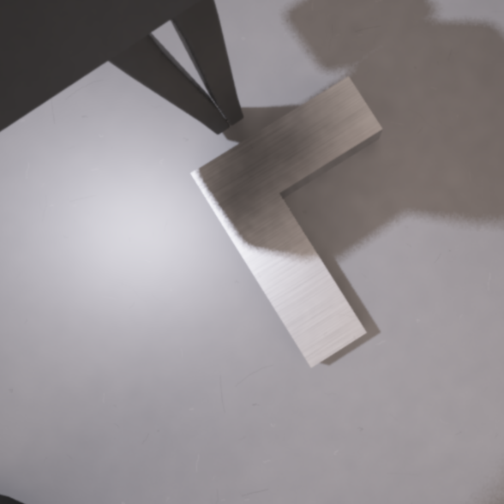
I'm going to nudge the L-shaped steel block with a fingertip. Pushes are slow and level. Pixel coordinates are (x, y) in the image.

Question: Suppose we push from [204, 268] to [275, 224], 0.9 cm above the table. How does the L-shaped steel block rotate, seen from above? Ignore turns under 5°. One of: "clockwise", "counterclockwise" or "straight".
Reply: straight
